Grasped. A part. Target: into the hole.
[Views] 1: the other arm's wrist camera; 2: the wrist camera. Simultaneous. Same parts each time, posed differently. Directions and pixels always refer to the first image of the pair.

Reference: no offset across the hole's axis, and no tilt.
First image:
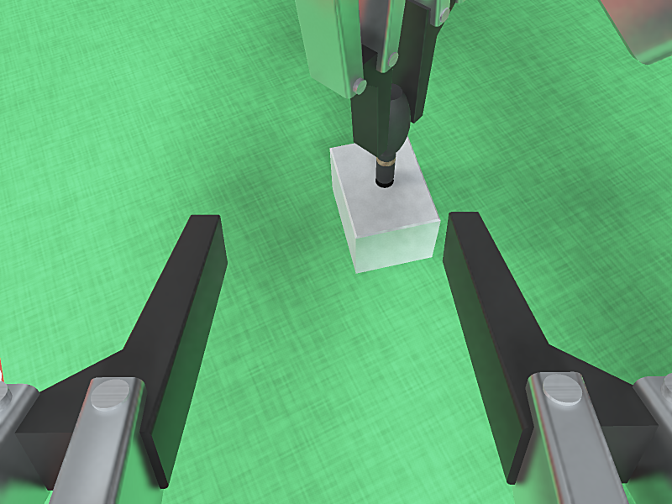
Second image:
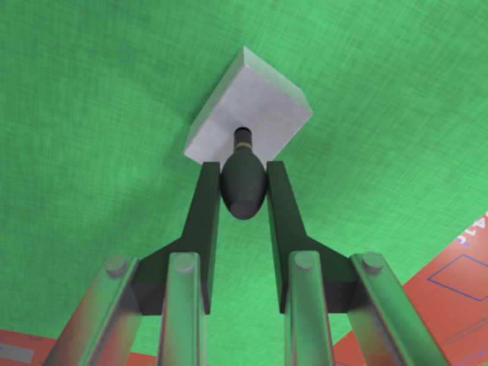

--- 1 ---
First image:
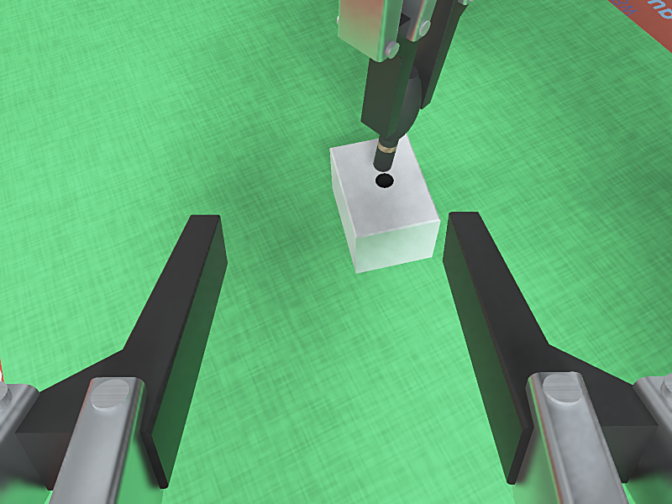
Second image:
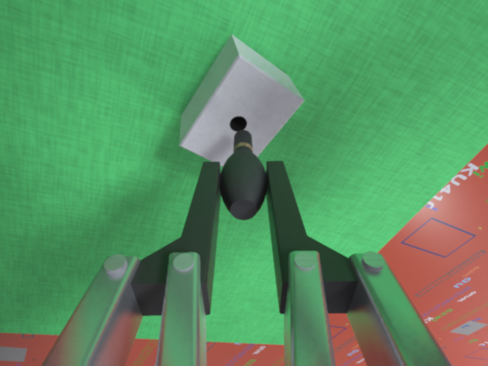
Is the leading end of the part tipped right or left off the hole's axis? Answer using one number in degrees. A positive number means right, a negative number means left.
-7.4

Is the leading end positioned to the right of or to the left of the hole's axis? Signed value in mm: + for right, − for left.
-1

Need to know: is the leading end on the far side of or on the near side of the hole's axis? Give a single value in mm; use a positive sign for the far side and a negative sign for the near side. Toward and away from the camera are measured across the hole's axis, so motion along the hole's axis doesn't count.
0

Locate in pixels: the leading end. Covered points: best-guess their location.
(382, 165)

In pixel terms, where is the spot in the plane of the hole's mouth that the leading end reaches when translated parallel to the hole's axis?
(381, 180)

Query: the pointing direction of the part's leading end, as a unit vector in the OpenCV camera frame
[-0.10, 0.53, 0.84]
